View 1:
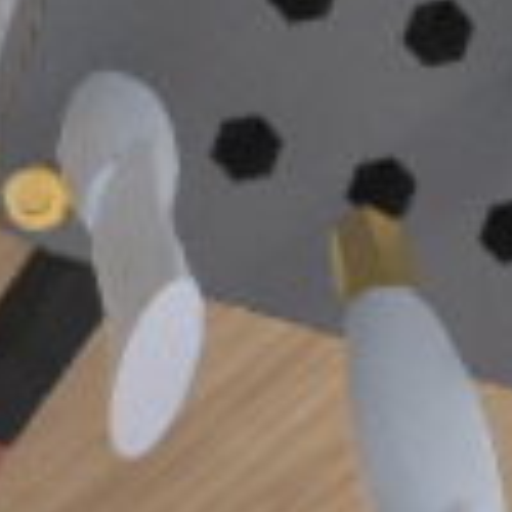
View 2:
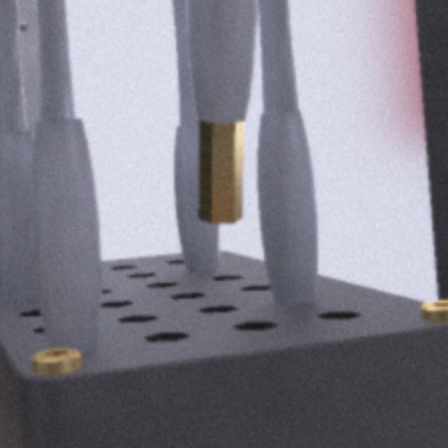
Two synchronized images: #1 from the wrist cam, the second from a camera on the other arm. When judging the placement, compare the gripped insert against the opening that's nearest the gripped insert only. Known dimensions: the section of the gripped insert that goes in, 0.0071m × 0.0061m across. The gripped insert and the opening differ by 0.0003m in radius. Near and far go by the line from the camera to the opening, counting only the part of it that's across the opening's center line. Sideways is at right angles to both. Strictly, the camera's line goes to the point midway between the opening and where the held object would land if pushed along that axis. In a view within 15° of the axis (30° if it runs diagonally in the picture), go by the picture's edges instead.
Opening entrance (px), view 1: [381, 190]
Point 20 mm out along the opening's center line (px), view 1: [420, 251]
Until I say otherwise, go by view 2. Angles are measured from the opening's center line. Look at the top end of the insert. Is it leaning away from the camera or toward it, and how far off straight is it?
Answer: Toward the camera, 8.9 degrees
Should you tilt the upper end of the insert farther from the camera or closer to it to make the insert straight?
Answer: farther
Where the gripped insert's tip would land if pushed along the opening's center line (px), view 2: [228, 330]
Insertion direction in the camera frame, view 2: [0.07, 1.00, -0.04]
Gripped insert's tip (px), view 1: [362, 237]
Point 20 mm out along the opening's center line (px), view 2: [246, 201]
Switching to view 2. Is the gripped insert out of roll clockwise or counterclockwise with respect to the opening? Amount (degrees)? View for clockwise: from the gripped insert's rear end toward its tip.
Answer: Counterclockwise, 16.9 deg
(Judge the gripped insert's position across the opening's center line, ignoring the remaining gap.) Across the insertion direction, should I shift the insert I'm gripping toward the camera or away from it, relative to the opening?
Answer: I should shift it away from the camera.
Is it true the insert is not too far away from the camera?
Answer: Yes
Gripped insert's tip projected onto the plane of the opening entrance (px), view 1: [333, 184]
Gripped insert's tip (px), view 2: [220, 219]
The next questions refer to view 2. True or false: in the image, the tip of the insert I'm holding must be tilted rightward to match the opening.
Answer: True
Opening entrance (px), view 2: [255, 326]
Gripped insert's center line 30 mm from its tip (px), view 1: [411, 413]
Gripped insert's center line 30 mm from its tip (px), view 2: [222, 29]
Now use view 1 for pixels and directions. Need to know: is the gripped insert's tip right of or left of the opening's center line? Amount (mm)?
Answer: Left, 3.9 mm
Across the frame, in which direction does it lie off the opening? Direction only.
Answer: left
